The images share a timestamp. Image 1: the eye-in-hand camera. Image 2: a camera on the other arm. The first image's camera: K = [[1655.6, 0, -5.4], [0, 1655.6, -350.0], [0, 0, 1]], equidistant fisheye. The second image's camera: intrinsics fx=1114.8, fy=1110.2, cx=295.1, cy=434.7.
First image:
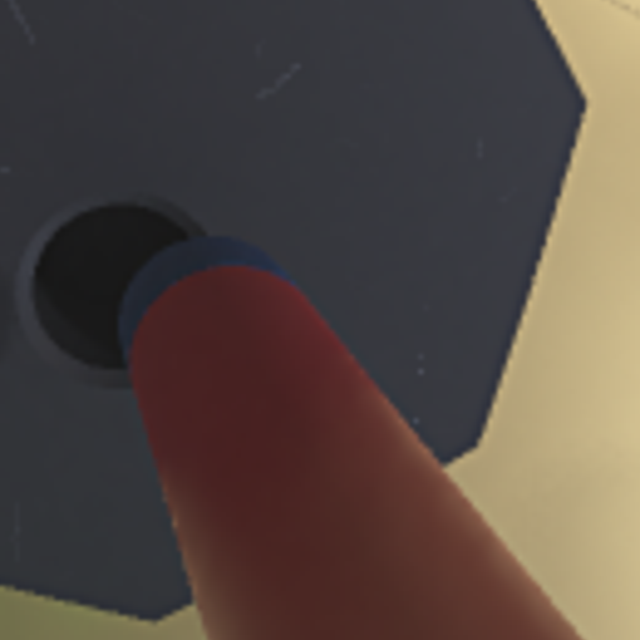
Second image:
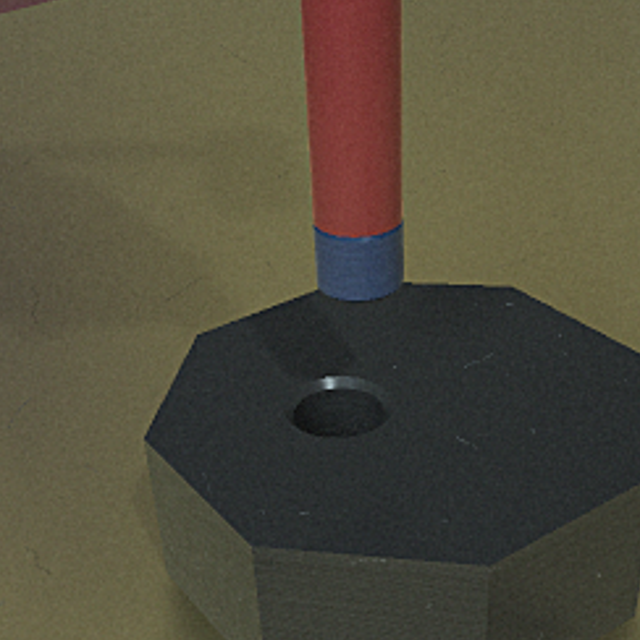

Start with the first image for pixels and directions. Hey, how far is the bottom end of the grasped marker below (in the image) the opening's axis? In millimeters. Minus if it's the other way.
-4.9

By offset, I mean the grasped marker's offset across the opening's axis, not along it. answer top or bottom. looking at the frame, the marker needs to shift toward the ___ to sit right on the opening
bottom
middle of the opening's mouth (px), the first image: (120, 291)
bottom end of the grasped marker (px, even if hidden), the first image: (207, 320)
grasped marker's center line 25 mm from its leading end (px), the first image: (245, 392)
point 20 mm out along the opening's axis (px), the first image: (134, 334)
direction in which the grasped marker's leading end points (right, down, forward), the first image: [0.00, 0.15, 0.99]
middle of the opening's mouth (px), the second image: (338, 406)
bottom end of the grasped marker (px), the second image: (360, 283)
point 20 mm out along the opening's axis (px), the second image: (335, 329)
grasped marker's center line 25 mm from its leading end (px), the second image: (356, 167)
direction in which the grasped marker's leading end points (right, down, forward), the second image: [0.06, 0.81, 0.58]
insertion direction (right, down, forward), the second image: [0.06, 0.81, 0.58]
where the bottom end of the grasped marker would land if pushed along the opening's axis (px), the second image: (364, 418)
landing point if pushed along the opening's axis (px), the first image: (171, 250)
